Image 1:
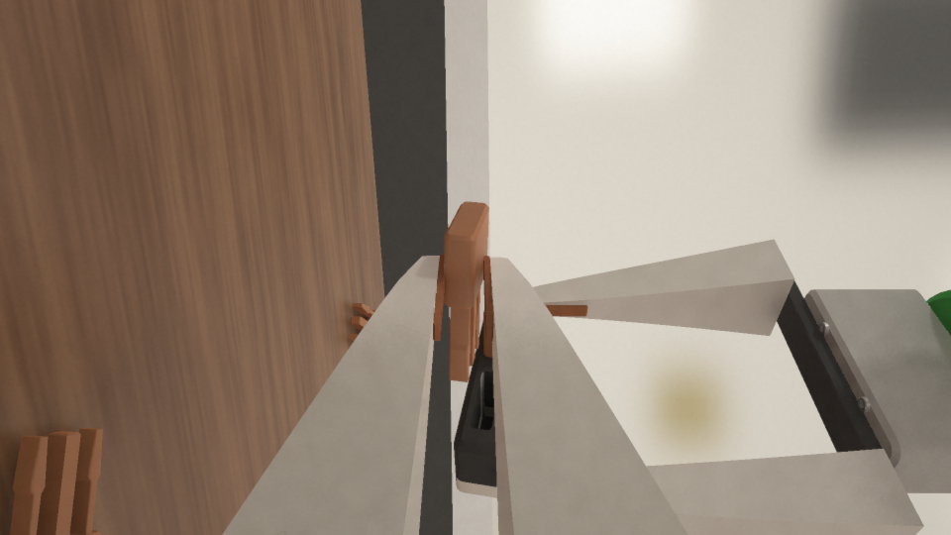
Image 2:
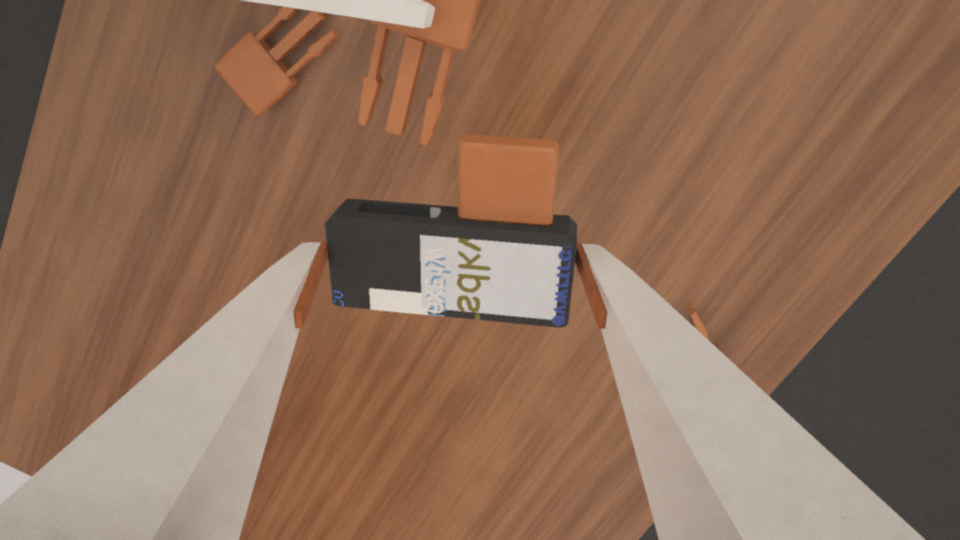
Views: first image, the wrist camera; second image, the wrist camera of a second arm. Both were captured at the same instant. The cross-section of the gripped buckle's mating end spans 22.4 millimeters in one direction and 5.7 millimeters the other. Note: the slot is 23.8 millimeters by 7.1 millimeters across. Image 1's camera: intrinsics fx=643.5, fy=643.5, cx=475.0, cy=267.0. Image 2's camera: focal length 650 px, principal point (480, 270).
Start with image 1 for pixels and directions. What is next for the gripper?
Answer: Tilt the gripped buckle's rear end 3 degrees left and 15 degrees closer to the camera, pivoting on its leading end. Move the gripped buckle 6.9 mm right and 0.7 mm farther from the camera. Then slide it straight in.

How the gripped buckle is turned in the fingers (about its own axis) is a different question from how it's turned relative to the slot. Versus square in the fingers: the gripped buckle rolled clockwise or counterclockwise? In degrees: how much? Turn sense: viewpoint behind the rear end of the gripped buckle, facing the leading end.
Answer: 10 degrees clockwise

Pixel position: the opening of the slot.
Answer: (486, 399)

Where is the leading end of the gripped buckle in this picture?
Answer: (464, 362)

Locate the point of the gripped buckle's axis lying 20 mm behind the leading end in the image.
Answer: (465, 307)

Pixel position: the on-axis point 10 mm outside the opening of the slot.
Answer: (486, 381)

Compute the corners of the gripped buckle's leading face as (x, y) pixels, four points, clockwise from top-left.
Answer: (461, 343), (478, 345), (467, 382), (449, 380)

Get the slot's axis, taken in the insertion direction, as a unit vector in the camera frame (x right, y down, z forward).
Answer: [0.01, 0.74, 0.67]

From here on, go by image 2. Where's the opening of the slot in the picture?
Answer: (398, 209)

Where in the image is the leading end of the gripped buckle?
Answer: (395, 131)

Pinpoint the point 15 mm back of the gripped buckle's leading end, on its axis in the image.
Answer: (407, 79)

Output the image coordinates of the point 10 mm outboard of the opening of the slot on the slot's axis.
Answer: (397, 176)

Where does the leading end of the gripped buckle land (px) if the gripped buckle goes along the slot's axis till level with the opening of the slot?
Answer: (397, 200)

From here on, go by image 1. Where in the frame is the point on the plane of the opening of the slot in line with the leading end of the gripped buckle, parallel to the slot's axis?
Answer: (466, 401)

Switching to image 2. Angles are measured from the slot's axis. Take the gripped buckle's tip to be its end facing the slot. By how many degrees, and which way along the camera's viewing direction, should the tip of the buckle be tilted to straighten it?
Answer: 4° toward the camera

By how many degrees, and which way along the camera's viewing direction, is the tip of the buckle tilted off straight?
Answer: 4° away from the camera
